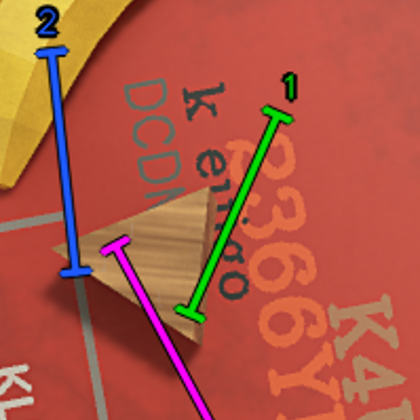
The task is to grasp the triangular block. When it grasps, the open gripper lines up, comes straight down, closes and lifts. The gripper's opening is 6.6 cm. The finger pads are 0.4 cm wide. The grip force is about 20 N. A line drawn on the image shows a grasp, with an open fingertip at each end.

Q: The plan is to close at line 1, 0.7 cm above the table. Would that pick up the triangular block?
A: No.
